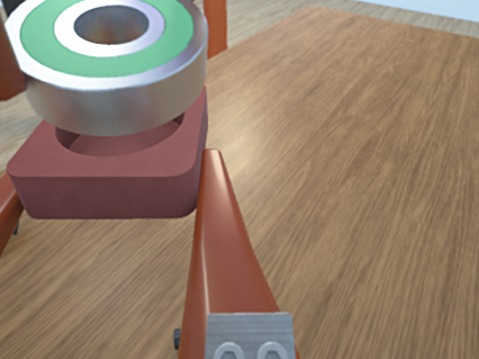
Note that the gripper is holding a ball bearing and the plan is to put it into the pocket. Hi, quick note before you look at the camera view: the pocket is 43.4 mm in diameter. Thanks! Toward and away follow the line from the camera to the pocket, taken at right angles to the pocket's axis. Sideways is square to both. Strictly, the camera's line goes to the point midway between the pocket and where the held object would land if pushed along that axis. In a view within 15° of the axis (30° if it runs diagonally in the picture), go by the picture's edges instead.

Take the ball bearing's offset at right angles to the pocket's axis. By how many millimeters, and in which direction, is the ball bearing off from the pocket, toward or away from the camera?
26.1 mm toward the camera
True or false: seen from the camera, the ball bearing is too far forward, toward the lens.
True
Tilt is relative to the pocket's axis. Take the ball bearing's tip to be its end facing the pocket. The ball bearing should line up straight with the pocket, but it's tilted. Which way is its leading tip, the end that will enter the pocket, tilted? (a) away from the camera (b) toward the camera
a
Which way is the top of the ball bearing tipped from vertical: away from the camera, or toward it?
toward
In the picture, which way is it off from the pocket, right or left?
right
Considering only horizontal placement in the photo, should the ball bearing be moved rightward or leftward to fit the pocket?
It should be moved leftward.
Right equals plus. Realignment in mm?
-2.0 mm
